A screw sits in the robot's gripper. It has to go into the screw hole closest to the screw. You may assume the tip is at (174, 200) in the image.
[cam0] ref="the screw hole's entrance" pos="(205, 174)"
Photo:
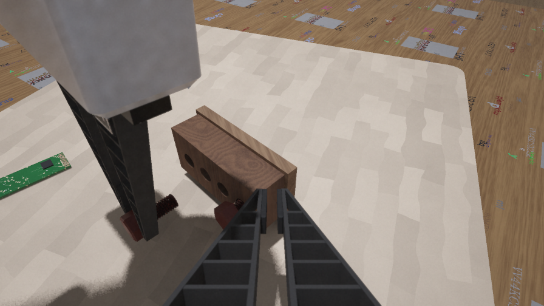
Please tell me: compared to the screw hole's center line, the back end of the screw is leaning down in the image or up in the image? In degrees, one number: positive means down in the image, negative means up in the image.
0
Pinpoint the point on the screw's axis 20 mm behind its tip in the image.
(145, 218)
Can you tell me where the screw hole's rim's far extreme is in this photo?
(203, 176)
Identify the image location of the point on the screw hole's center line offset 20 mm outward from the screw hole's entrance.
(180, 190)
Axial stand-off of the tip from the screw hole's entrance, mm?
27 mm
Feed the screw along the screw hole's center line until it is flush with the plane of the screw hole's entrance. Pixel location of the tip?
(208, 178)
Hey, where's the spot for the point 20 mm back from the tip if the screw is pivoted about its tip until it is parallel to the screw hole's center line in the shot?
(145, 218)
